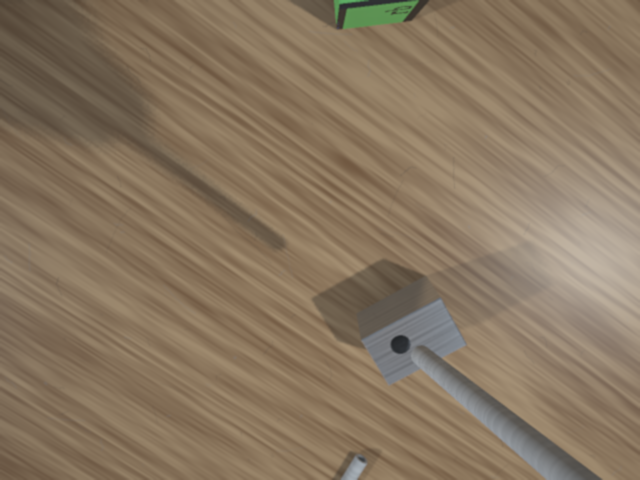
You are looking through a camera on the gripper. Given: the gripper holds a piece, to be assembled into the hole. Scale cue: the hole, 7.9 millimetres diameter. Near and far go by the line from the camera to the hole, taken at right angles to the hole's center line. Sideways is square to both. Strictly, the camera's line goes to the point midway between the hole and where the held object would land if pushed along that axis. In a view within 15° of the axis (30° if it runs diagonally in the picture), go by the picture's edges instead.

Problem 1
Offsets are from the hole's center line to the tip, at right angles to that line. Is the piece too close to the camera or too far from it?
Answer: Too close

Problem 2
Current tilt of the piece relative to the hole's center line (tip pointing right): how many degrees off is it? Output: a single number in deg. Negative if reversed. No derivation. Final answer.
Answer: -13

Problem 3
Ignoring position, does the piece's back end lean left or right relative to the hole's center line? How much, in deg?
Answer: right, 13°

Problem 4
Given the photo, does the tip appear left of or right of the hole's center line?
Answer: right

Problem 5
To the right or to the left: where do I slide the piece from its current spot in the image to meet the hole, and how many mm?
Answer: To the left, 5.2 mm

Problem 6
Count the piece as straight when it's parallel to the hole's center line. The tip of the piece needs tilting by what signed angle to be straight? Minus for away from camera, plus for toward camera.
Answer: +3°

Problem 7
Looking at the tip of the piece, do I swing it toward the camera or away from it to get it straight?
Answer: Toward

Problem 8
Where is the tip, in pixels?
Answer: [420, 355]

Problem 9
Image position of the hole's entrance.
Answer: [400, 344]

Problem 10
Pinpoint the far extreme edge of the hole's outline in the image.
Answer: [403, 353]

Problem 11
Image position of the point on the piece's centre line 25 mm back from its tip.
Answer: [456, 384]

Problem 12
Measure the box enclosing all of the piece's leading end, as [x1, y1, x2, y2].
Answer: [411, 345, 430, 364]

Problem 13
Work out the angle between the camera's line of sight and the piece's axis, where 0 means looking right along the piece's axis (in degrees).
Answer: 28°

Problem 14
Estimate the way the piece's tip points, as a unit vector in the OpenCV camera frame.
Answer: [-0.19, -0.09, 0.98]

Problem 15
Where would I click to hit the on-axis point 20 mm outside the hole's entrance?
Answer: [408, 368]

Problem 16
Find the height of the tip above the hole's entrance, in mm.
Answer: 40.3 mm

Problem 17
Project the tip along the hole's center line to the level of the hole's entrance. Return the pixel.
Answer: [401, 309]
